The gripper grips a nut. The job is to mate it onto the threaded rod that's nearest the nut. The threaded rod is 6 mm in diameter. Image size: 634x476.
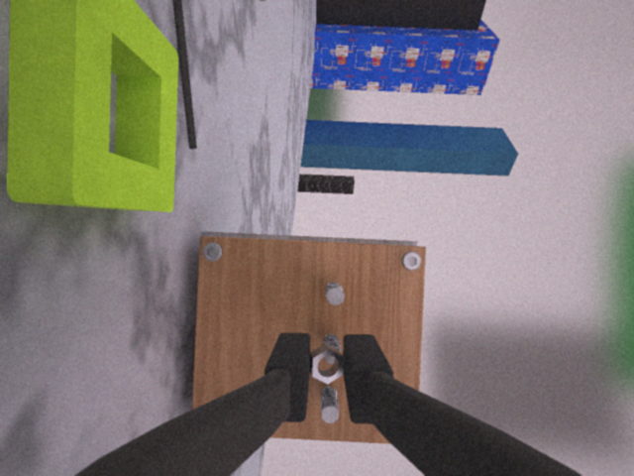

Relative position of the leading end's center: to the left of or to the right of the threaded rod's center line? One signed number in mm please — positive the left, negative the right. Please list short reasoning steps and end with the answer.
Leading end at (324,359), threaded rod at (332,355)
Gap along the axis ≈ 5.0 mm
Pushed straight on, it lands at (324,355)
Its miss has a component of 8.5 px to the left
Scale that way ≈ 3.05 px/mm
Offset = 8.5 / 3.05 = 2.8 mm
Final answer: 2.8
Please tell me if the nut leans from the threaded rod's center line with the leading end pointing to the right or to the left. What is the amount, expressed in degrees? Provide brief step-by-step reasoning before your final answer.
Leading end at (324,359)
10 mm back along its center line: (332,373)
If it were straight, that would be at (324,370)
The difference has a component of 7.7 px to the right
At about 3.45 px/mm, that's 7.7 / 3.45 = 2.2 mm
Its rear end leans asin(2.2 / 10) = 13° that way, so its leading end points to the left
Final answer: 13 degrees left
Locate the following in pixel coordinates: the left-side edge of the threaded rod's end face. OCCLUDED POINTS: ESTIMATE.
(323,356)
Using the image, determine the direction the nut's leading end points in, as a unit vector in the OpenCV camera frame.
[-0.22, -0.08, 0.97]
